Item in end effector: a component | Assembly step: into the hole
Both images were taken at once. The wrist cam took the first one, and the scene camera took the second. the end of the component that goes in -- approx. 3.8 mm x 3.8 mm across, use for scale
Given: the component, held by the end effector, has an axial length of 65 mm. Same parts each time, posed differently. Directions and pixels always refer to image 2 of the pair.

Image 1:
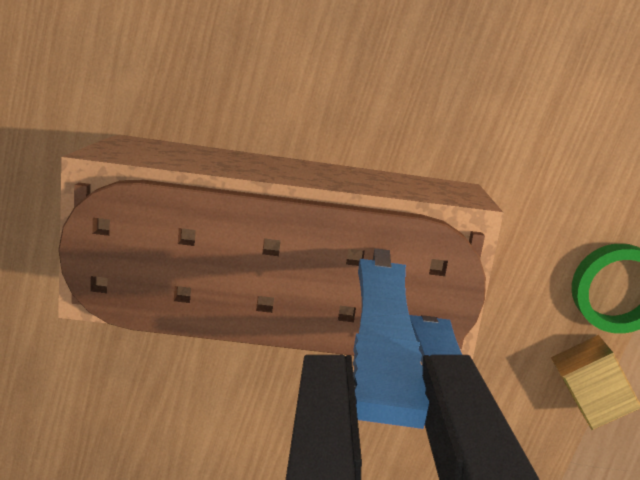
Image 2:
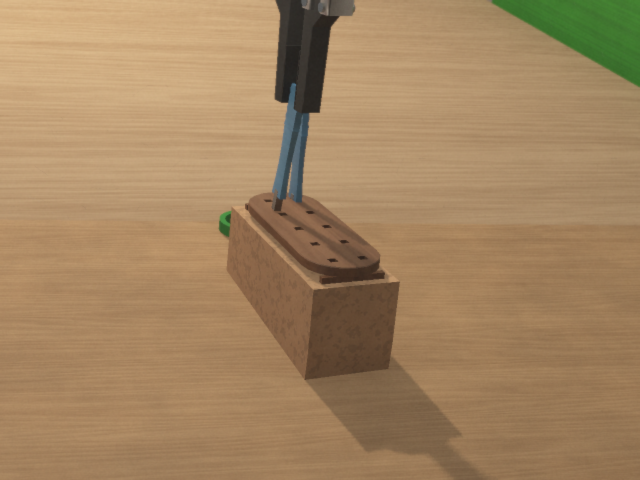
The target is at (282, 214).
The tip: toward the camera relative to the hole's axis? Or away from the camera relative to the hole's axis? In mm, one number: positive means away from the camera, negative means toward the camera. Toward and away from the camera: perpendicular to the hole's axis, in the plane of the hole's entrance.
5
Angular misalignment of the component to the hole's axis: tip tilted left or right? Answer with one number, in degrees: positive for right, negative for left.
-6
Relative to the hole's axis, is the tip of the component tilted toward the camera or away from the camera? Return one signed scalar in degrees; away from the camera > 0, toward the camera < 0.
1
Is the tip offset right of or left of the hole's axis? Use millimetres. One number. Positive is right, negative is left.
-4
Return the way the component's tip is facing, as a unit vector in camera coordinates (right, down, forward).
[-0.19, 0.91, 0.36]

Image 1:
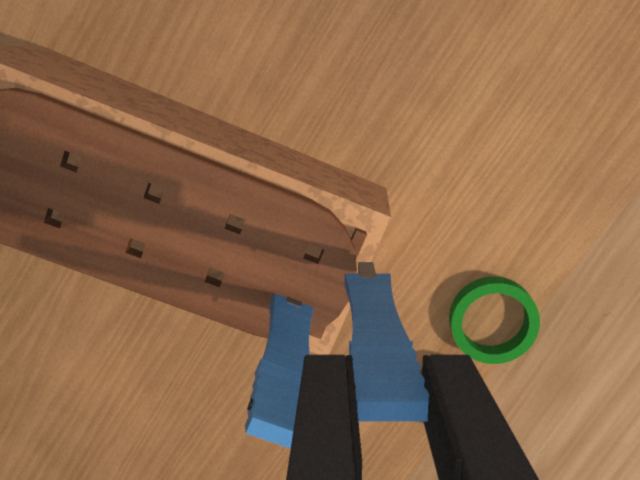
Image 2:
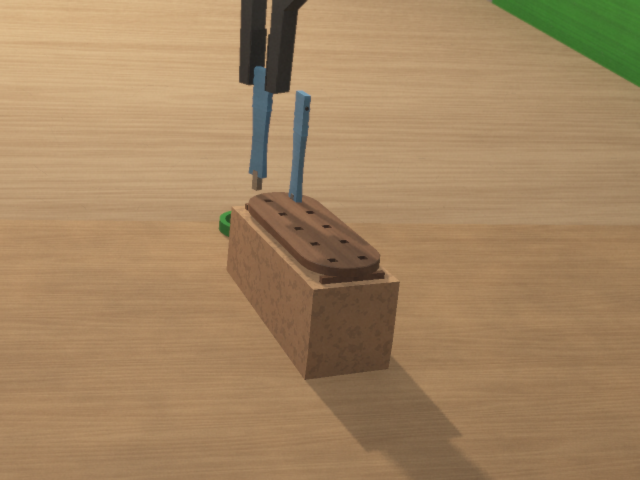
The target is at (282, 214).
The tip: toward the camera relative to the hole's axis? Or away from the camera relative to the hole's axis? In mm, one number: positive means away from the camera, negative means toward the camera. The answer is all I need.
31
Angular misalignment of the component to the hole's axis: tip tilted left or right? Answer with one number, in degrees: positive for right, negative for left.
0
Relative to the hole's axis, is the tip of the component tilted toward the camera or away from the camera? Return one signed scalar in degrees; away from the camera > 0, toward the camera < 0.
0
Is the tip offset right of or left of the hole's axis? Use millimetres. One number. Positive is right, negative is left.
-15
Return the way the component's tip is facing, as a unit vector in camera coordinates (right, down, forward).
[-0.08, 0.93, 0.36]
